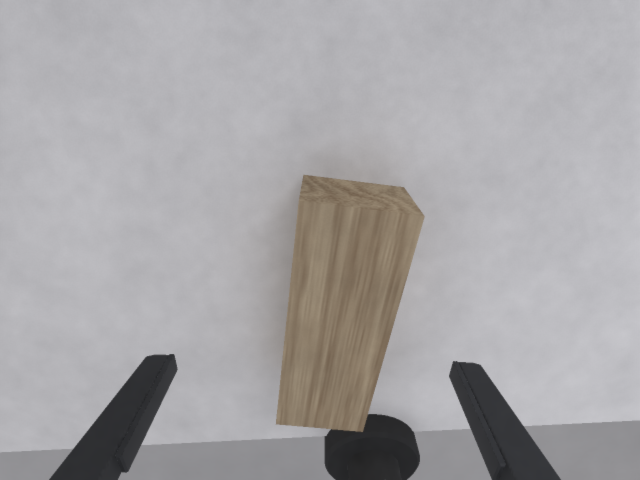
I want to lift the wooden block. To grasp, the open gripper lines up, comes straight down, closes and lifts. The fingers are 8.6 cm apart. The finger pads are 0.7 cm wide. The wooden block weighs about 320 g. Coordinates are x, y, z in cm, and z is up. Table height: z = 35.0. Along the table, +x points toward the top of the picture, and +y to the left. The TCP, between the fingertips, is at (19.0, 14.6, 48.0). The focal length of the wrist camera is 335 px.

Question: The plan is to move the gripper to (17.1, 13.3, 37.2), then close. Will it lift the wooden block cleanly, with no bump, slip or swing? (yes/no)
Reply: yes
